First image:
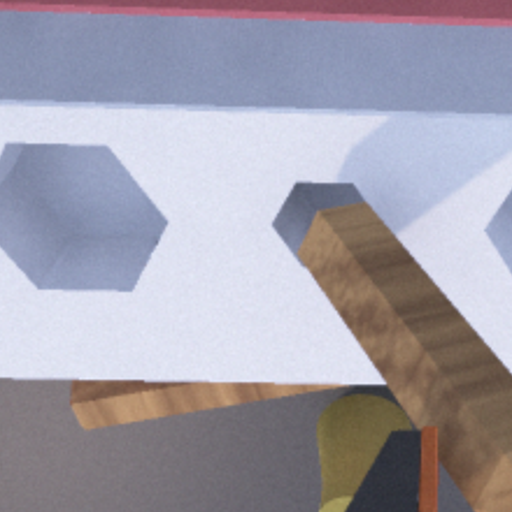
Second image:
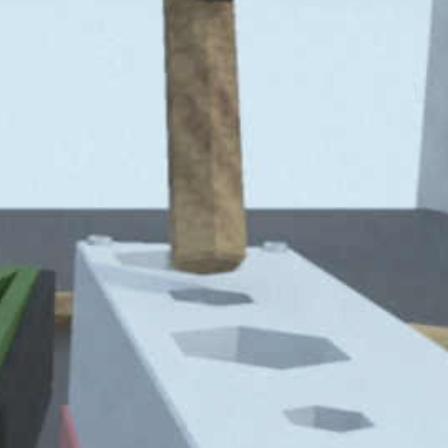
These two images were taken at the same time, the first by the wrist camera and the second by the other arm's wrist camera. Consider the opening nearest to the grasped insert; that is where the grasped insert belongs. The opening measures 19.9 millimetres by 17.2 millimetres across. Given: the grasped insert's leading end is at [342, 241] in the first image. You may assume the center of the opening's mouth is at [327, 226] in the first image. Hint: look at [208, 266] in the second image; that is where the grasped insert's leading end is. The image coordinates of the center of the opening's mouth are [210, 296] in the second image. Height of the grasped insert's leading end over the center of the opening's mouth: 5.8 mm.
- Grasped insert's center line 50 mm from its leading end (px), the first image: [459, 394]
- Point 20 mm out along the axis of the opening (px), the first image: [312, 284]
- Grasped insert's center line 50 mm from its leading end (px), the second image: [200, 51]
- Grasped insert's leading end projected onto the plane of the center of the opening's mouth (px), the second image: [206, 293]
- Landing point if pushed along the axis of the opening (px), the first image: [346, 225]
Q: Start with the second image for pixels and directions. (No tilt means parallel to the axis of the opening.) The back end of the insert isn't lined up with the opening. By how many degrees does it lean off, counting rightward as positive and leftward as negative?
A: -6°
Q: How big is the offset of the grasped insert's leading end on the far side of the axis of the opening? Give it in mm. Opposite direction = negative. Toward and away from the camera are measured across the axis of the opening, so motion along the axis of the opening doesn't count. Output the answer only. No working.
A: 3.2
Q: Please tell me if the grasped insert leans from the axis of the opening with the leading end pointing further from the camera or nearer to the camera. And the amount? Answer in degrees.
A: Nearer, 25°
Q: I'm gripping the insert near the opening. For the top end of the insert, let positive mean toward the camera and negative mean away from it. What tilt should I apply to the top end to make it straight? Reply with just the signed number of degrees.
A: 25
